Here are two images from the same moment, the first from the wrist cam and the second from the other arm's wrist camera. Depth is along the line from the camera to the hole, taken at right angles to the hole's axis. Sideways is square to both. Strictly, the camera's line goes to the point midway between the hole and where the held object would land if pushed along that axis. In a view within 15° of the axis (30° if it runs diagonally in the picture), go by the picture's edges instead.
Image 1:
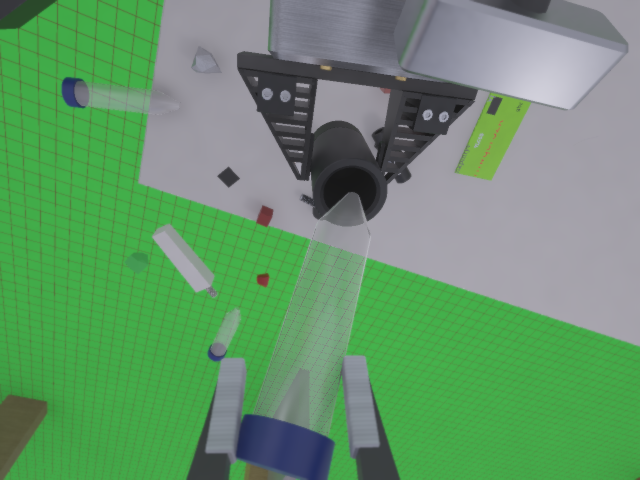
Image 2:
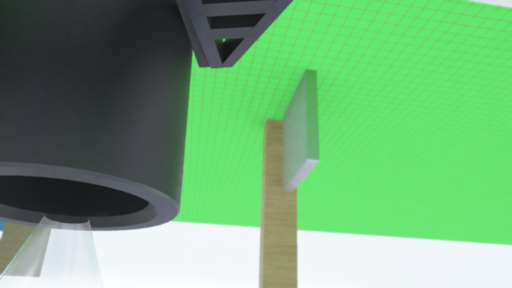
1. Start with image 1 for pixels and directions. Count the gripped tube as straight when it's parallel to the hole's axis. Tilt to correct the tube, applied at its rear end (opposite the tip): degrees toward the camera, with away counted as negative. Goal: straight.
15.5°

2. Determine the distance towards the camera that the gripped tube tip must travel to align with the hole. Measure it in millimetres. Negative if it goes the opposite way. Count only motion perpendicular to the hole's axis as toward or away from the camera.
0.7

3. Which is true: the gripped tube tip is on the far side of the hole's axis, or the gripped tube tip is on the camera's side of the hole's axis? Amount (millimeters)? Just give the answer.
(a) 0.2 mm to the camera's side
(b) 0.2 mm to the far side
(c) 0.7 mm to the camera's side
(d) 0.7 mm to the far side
d

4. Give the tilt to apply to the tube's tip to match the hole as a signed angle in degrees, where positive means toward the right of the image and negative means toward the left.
-23.2°

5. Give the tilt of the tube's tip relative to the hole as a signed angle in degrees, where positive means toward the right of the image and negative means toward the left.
+23.2°
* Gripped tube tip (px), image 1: x=352, y=196
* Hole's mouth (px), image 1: x=350, y=194
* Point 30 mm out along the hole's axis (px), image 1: x=360, y=227
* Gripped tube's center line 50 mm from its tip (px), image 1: x=327, y=290
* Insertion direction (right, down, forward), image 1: [-0.06, -0.54, 0.84]
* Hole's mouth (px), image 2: x=61, y=207
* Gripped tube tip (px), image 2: x=67, y=217
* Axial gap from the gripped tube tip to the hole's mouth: 1.5 mm
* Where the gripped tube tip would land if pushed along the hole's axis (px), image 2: x=69, y=207
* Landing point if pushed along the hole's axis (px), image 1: x=352, y=195

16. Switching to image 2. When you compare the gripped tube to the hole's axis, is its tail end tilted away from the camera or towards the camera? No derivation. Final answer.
Away

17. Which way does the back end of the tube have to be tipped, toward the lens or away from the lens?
Toward the lens
